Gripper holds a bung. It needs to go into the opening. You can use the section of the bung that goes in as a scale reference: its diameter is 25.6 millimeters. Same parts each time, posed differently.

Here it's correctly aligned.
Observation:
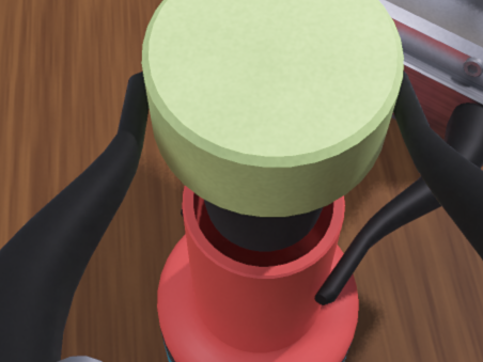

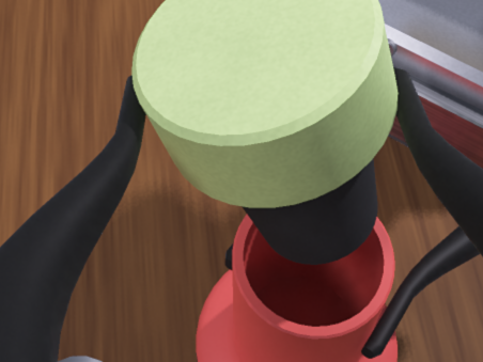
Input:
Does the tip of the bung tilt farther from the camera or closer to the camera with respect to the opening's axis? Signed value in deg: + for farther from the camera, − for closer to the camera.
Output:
-4

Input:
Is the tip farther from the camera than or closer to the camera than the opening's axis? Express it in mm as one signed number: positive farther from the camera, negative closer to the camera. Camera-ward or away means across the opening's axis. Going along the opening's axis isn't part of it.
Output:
+4.9
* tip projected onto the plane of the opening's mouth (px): x=313, y=231
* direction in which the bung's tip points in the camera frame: [0.28, 0.63, 0.72]

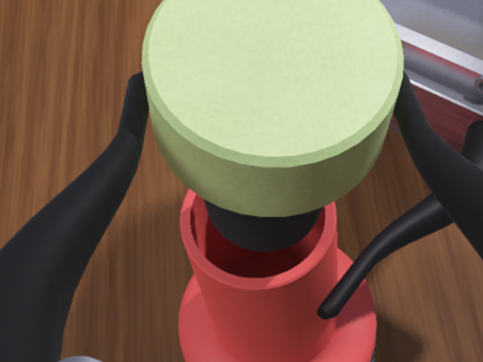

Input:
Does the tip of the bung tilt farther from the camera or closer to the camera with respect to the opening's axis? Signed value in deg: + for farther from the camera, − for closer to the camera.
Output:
+4

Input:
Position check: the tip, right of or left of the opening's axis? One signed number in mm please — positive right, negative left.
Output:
+1.7

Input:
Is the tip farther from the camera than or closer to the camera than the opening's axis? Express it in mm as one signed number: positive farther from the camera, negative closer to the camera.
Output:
-0.7
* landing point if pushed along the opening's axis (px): x=266, y=215
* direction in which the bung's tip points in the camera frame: [0.01, 0.56, 0.83]
